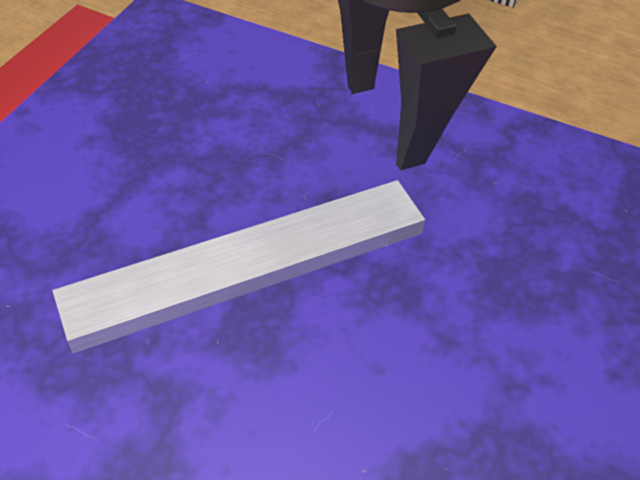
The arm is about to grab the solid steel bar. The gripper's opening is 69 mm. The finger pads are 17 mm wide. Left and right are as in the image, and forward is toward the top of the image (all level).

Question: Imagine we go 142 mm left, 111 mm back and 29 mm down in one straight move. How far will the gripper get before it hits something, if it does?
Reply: All the way
